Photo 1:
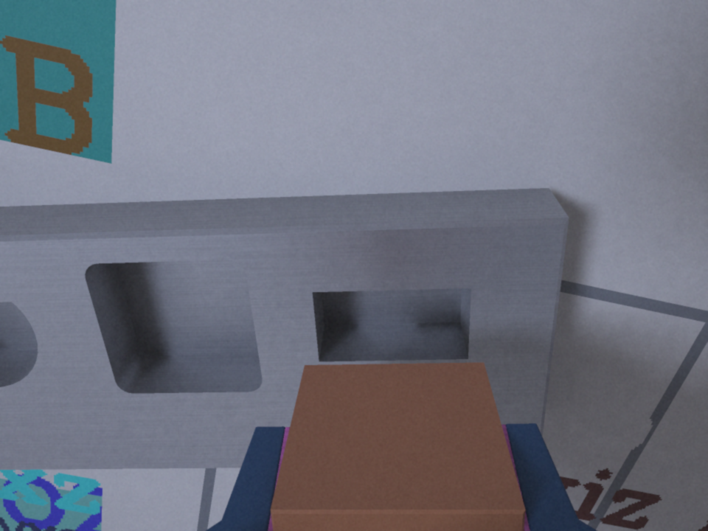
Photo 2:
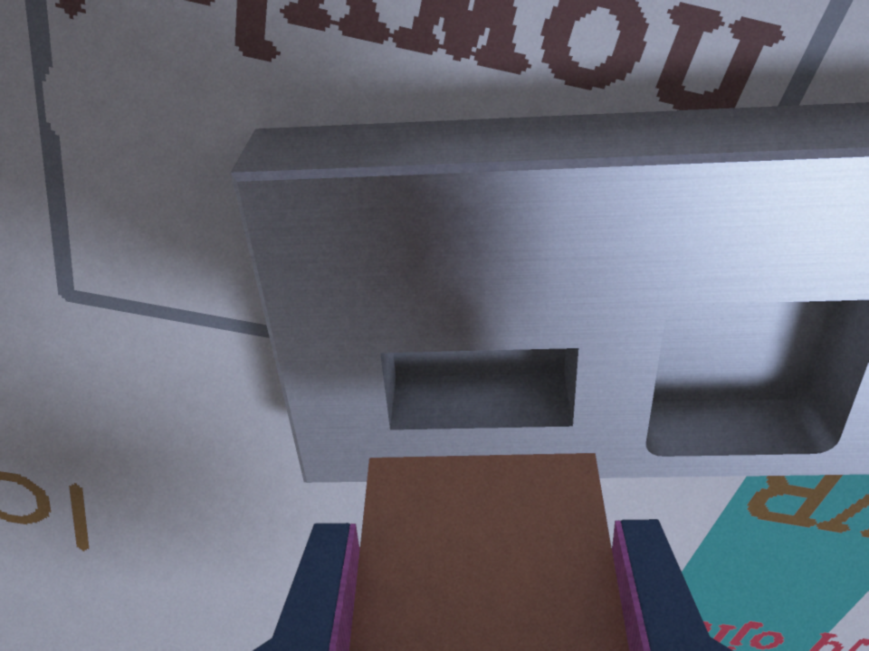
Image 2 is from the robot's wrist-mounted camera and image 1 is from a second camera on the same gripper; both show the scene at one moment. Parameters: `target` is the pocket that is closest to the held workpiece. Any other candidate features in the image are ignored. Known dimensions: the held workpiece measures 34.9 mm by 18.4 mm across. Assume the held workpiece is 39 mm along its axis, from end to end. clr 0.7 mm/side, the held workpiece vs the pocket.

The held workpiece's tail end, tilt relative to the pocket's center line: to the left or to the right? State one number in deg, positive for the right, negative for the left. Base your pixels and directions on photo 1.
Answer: -0.3

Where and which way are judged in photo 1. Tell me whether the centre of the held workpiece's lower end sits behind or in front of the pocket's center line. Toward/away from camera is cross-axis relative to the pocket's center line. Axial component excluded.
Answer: behind

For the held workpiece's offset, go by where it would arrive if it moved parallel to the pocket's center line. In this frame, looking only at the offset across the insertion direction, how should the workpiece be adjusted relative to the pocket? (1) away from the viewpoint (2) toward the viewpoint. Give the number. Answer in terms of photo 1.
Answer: 2

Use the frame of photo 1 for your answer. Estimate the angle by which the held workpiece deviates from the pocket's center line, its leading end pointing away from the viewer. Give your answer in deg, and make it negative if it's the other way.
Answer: +5.8
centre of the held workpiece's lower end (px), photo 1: (394, 402)
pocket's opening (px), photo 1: (392, 326)
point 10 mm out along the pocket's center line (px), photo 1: (392, 351)
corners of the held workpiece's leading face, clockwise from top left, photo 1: (304, 364), (483, 361), (480, 439), (311, 440)
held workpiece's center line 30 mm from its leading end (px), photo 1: (396, 514)
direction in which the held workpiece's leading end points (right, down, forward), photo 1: [0.05, -0.38, 0.93]
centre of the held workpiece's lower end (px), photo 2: (482, 488)
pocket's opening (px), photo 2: (479, 390)
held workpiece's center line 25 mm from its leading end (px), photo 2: (487, 639)
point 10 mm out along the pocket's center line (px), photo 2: (480, 427)
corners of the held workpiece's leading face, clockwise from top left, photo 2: (369, 456), (595, 451), (585, 518), (381, 521)
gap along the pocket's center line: 25.4 mm
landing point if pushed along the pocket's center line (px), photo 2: (479, 385)
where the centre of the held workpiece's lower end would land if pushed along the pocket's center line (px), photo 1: (392, 331)
